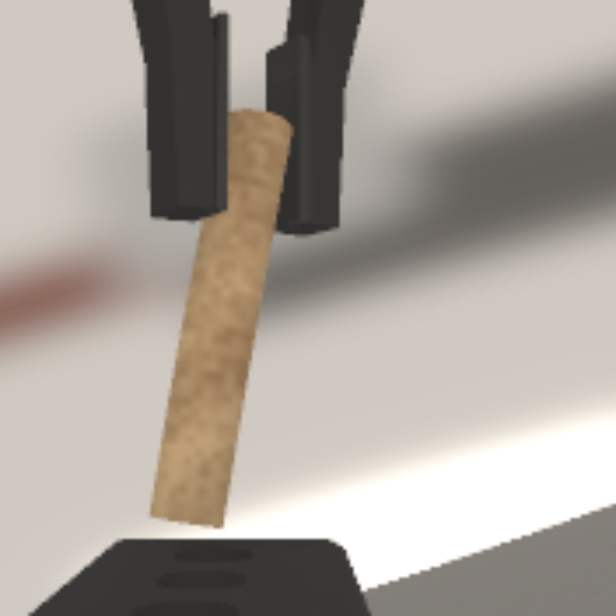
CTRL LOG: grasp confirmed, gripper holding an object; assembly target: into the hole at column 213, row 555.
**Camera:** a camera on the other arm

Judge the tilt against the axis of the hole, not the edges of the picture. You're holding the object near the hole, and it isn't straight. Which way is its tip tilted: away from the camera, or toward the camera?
toward
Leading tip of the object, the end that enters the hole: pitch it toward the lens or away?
Away
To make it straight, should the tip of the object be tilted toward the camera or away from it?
The tip should be tilted 6° away from the camera.
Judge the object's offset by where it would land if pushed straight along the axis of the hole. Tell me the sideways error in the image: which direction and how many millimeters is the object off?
Left, 4.1 mm
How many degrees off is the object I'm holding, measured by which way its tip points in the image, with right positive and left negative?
-10°
